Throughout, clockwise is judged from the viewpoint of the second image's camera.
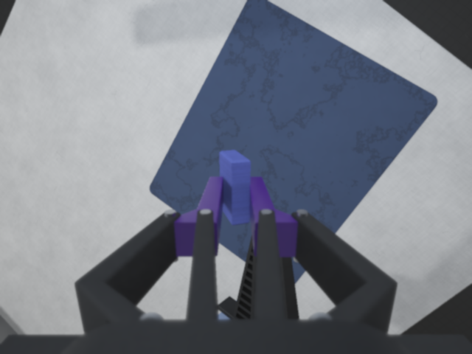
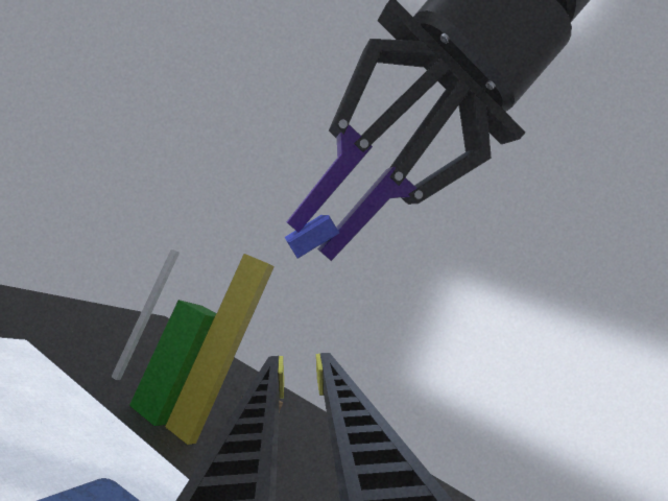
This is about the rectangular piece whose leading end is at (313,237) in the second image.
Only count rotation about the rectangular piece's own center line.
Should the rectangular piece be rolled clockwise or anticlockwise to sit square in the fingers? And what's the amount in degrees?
anticlockwise, 18°

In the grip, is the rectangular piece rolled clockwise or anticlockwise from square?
clockwise
